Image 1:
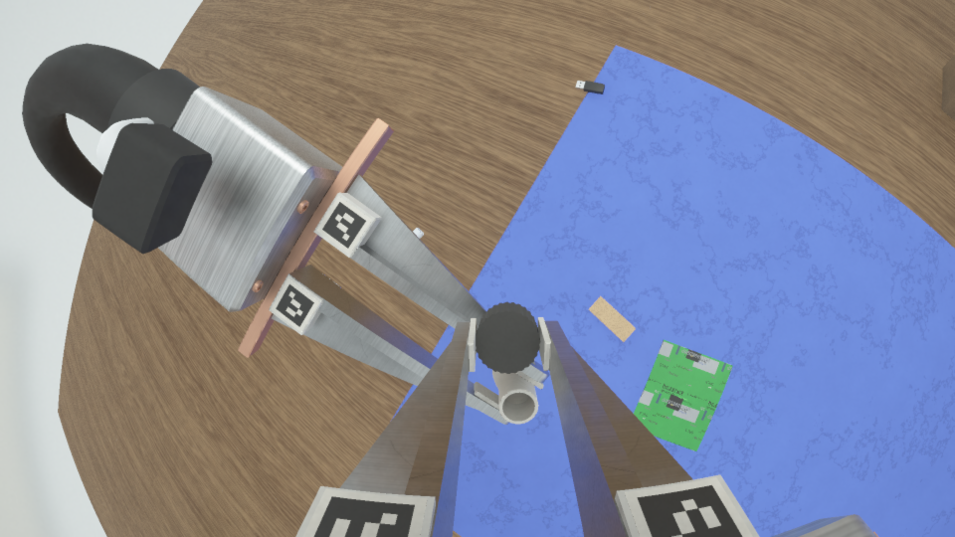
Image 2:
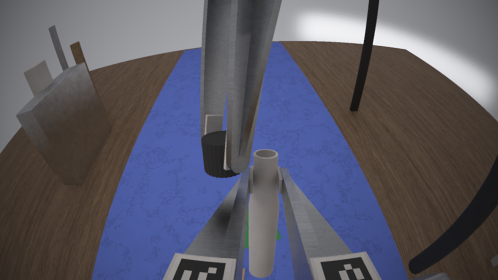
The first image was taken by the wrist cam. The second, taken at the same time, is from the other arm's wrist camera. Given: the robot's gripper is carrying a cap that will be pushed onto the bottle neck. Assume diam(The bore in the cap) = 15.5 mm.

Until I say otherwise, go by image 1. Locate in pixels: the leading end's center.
(507, 330)
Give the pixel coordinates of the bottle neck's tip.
(518, 407)
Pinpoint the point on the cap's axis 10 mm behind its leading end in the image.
(507, 337)
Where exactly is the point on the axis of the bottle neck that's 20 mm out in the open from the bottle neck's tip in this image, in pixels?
(521, 432)
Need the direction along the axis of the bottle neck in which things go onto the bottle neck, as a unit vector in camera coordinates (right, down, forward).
[0.05, -0.12, 0.99]
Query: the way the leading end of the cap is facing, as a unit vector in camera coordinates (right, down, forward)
[0.08, -0.09, 0.99]
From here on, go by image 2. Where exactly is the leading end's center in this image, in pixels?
(224, 167)
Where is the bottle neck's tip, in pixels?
(265, 153)
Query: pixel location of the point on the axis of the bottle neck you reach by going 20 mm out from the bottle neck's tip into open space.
(266, 121)
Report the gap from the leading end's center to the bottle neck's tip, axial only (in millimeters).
0.6
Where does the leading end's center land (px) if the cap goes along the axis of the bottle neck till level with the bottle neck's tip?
(224, 168)
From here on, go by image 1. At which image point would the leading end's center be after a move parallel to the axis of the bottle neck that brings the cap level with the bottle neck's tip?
(507, 330)
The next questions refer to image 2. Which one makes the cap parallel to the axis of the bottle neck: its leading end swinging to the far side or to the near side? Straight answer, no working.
near side
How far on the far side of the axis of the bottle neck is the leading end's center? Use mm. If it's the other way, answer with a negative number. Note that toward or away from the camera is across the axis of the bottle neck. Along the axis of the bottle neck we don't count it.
-20.4
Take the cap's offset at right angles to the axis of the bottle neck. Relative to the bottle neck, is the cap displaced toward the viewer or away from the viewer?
Toward the viewer
